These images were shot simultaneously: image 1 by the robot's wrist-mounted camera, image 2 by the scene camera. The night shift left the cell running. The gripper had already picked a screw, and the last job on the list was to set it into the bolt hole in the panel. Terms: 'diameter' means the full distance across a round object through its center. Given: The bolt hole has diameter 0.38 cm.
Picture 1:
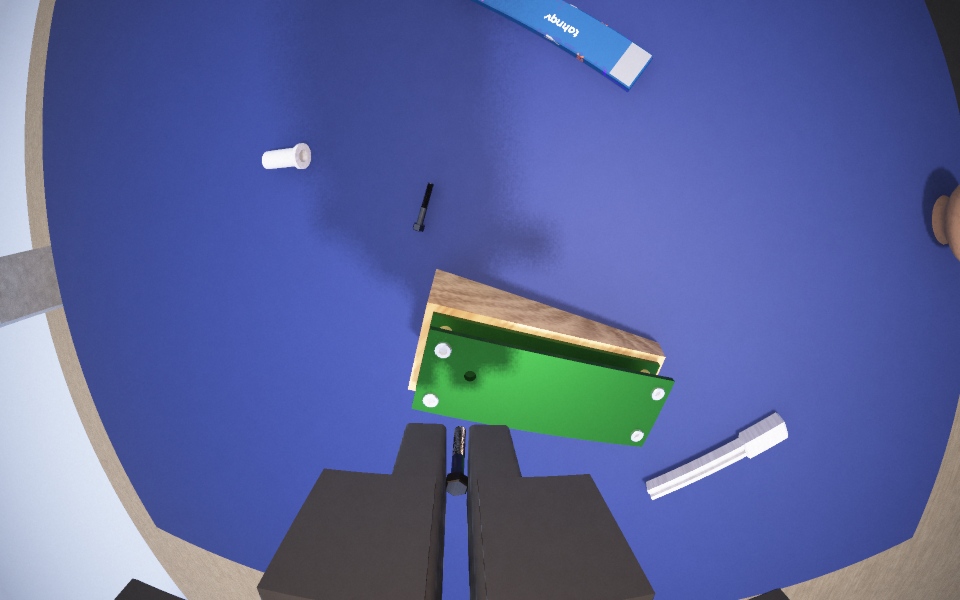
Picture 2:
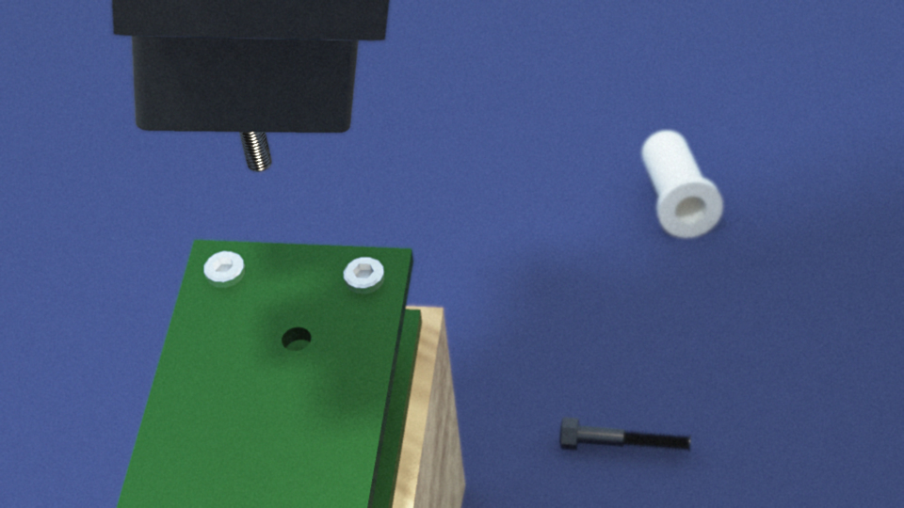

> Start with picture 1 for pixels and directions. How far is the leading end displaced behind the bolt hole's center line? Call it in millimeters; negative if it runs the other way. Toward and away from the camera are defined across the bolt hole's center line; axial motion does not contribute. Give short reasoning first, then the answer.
Picture 1: leading end at (460, 430), bolt hole at (470, 376)
Picture 2: leading end at (259, 163), bolt hole at (296, 338)
Let g be the gap along the axis, d the offset away from picture 1's camera, and s the offset to the right in picture 1
s ≈ -3.0 mm
In picture 1 it looks 13.8 mm out along the axis: 0.49 g + 0.87 d + 0.02 s = 13.8
In picture 2 it looks 20.4 mm out along the axis: 0.62 g + 0.09 d - 0.78 s = 20.4
Solving: g = 29.2 mm, d = -0.5 mm
=> -0.5

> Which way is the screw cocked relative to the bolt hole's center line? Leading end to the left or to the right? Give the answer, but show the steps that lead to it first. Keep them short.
Leading end at (460, 430)
20 mm back along its center line: (456, 484)
If it were straight, that would be at (459, 484)
The difference has a component of 3.2 px to the left
At about 4.69 px/mm, that's 3.2 / 4.69 = 0.7 mm
Its tail end leans asin(0.7 / 20) = 2° that way, so its leading end points to the right
=> right

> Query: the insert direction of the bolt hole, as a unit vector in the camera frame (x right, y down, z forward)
[-0.04, -0.32, 0.95]

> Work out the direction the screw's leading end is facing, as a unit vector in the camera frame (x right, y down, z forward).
[0.00, -0.31, 0.95]

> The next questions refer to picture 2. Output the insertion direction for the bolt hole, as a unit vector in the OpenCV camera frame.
[0.07, 0.65, 0.76]

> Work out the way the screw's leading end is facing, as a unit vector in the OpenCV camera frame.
[0.07, 0.67, 0.74]

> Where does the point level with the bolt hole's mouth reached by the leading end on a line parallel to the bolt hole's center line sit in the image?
(297, 320)

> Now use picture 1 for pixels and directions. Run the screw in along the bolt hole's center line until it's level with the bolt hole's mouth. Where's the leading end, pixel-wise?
(460, 375)
